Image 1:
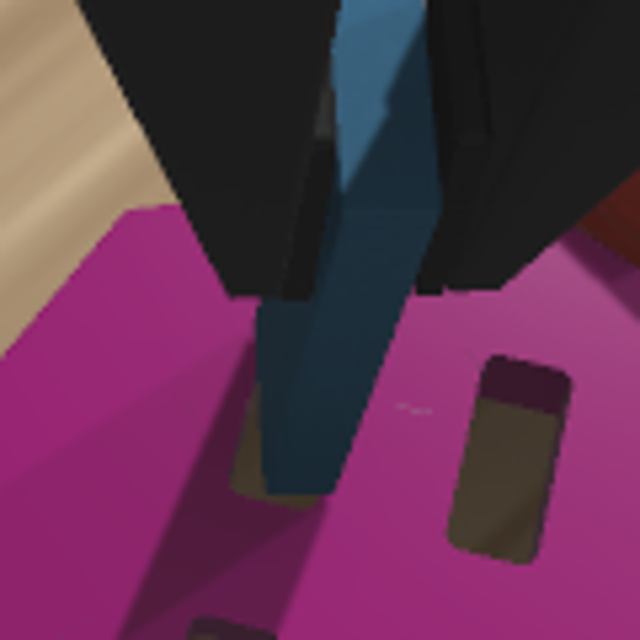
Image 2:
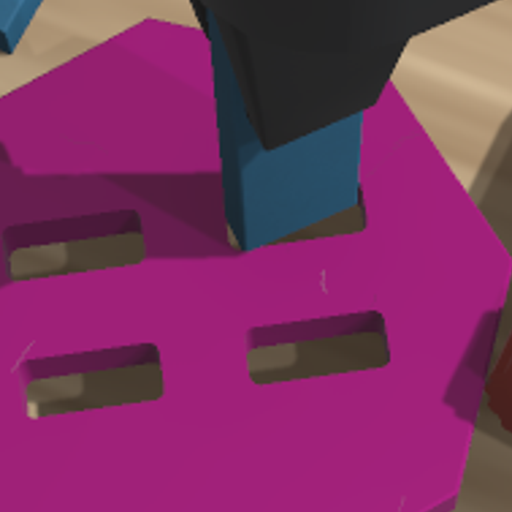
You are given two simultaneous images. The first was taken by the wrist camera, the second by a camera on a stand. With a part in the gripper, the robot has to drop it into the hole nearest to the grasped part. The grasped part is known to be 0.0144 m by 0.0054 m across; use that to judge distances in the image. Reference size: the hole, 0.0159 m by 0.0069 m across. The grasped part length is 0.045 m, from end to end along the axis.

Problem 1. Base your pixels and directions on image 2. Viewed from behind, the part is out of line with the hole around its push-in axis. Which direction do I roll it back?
Clockwise
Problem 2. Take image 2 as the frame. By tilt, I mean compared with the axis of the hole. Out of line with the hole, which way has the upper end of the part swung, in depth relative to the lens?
Toward the lens
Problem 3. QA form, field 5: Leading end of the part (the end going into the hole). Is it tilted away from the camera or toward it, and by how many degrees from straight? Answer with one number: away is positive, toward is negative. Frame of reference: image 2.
2°
